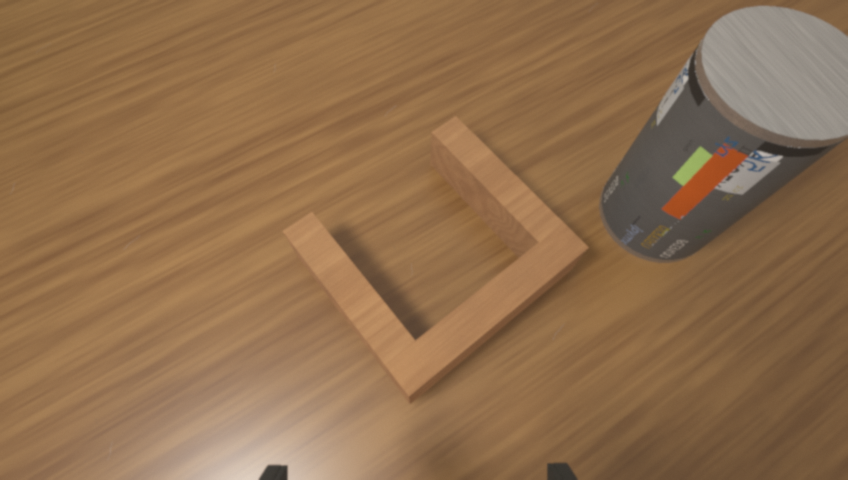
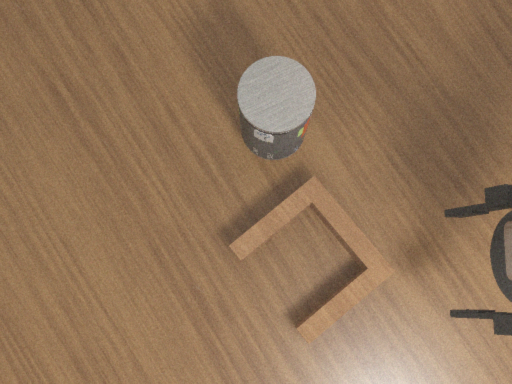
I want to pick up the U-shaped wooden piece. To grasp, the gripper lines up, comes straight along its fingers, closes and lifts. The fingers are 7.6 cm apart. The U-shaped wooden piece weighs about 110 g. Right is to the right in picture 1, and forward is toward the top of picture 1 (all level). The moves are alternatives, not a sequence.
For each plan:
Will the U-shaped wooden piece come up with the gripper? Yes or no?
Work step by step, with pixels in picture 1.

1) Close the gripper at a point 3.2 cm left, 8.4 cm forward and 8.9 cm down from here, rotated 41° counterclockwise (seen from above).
Open fingertips: [298, 352] and [413, 259]
Their height above the table: 1.6 cm
Way in: clear.
The fingers overlap it by 2.4 cm from their tips.
Width at the pads: 1.8 cm
Once gripped, the pads press on it head-on.
Weight: about 110 g
Center of mass: [448, 268]
The pads can hold that.
Answer: Yes

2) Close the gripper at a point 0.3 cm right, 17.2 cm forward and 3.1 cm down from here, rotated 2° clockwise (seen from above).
Open fingertips: [348, 94] and [504, 99]
Their height above the table: 7.5 cm
Way in: clear.
Between the pads: nothing. They close 4.1 cm short of it.
Answer: No

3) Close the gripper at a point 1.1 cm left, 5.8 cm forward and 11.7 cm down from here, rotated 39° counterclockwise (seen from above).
Open fingertips: [342, 411] and [450, 322]
Their height above the table: -1.1 cm
Way in: a finger hits the U-shaped wooden piece at [487, 331].
Answer: No
